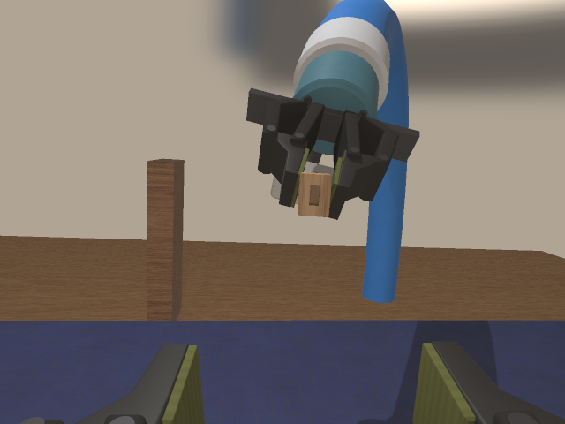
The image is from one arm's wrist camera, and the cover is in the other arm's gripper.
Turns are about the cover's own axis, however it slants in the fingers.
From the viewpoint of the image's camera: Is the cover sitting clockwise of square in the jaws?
No
